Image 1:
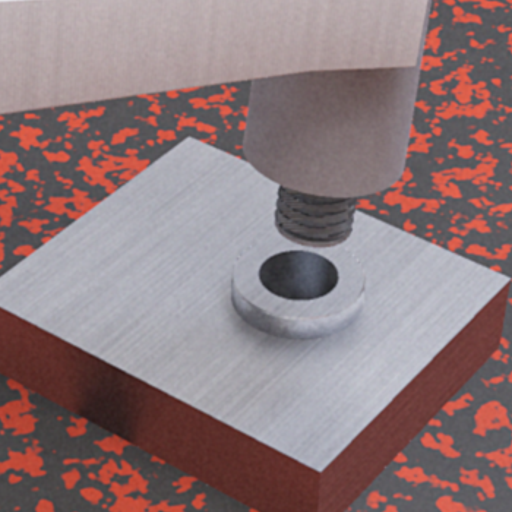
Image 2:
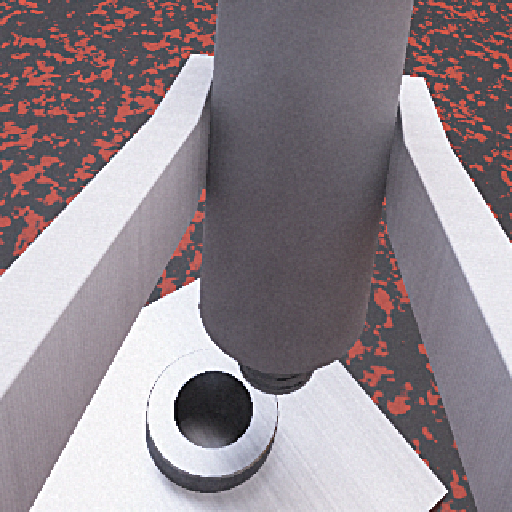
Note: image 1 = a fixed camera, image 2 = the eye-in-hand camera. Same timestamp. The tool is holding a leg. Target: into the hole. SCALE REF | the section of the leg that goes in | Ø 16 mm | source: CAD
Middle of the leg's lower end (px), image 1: [312, 228]
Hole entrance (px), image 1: [298, 275]
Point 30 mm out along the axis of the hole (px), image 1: [305, 158]
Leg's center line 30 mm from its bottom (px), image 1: [333, 93]
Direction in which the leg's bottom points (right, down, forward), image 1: [-0.12, 0.80, 0.59]
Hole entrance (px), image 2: [213, 407]
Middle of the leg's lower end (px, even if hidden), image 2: [276, 361]
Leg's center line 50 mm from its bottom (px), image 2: [298, 158]
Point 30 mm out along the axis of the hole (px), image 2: [227, 322]
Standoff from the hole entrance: 20.8 mm
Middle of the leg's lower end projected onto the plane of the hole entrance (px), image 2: [263, 418]
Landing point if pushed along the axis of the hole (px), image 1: [307, 308]
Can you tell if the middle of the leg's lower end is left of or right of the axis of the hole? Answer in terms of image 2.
Right
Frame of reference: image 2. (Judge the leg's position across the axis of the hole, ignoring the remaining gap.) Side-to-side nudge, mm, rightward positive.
-10.9 mm
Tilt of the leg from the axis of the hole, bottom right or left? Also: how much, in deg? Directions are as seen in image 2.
Right, 5 deg
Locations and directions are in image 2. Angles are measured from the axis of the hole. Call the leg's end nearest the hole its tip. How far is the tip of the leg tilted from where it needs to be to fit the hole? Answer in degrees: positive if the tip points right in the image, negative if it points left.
+5°
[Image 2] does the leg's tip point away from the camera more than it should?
no
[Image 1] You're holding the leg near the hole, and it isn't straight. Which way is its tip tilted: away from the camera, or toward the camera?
toward
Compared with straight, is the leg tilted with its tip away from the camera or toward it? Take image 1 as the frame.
It's tilted with its tip toward the camera.
